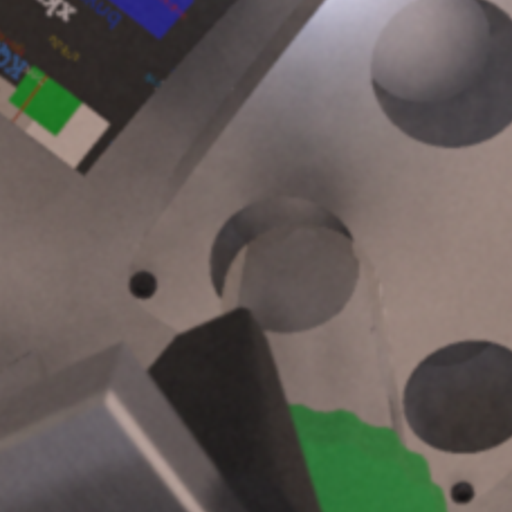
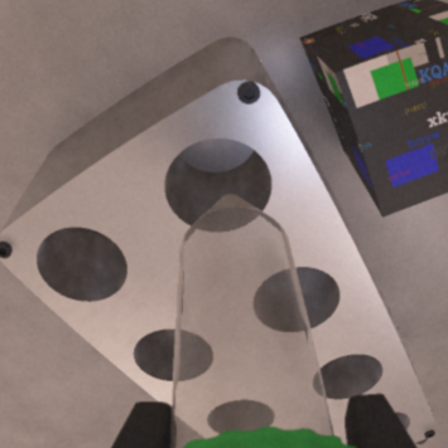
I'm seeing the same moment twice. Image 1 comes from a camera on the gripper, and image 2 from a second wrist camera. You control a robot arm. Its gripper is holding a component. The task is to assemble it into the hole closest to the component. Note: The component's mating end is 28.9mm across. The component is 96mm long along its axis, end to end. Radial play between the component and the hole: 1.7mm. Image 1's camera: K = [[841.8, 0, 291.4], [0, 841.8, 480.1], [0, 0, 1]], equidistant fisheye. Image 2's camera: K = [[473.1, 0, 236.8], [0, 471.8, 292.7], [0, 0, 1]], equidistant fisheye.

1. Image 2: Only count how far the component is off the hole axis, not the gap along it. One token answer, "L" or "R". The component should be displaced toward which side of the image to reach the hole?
L
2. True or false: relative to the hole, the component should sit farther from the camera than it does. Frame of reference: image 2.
False
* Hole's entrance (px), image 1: [284, 267]
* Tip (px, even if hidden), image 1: [303, 244]
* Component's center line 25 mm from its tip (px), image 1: [302, 294]
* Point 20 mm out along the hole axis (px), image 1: [281, 308]
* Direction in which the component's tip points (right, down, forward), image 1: [0.02, -0.62, 0.78]
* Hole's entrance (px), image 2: [218, 187]
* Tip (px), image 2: [230, 204]
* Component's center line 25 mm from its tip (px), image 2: [234, 252]
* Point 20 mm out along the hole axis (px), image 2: [220, 223]
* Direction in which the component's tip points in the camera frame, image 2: [-0.06, -0.66, 0.75]
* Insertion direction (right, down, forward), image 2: [-0.06, -0.66, 0.75]
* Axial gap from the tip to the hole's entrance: 0.2 mm
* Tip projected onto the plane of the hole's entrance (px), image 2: [230, 204]
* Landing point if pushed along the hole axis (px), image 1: [303, 243]
